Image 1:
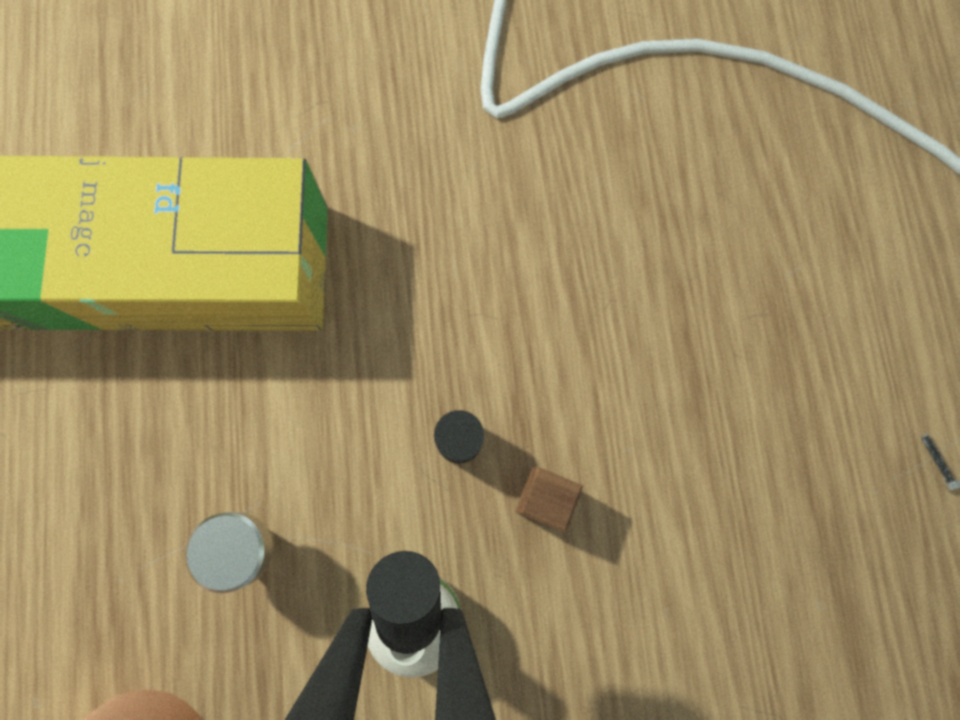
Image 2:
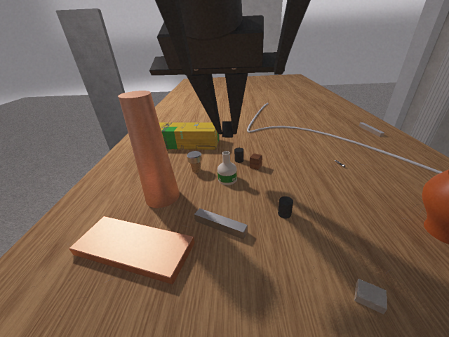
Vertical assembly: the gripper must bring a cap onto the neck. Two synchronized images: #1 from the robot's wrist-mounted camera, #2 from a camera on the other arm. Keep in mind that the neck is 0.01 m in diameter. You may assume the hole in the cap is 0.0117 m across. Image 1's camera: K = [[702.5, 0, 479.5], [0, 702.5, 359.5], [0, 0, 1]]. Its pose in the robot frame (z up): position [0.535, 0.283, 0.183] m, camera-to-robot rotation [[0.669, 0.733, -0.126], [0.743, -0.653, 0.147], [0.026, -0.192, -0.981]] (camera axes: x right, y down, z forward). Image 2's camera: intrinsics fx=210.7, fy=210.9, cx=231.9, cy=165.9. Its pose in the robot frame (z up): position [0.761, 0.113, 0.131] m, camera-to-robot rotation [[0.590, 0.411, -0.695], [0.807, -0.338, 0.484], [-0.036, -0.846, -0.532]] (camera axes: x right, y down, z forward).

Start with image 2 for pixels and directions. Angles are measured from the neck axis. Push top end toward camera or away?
toward

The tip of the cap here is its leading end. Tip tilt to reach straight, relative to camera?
27° away from the camera.

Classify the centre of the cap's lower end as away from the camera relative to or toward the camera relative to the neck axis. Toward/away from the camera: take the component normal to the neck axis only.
away

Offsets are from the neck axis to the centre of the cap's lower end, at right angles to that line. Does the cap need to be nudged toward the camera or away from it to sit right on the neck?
Toward it

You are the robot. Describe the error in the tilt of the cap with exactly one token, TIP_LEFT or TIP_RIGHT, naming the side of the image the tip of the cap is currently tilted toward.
TIP_LEFT

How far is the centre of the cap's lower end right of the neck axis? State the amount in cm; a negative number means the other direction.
0.31

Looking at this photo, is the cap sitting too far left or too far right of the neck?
It's sitting too far right.
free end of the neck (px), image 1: (405, 645)
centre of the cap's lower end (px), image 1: (408, 619)
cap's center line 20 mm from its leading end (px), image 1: (403, 586)
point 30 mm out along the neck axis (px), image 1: (394, 674)
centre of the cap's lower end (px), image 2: (227, 137)
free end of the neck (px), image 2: (226, 152)
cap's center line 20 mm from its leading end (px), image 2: (227, 121)
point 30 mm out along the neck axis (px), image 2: (224, 131)
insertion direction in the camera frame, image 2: [0.04, 0.85, 0.53]
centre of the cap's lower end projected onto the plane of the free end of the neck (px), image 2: (228, 149)
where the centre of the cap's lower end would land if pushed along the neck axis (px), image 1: (413, 606)
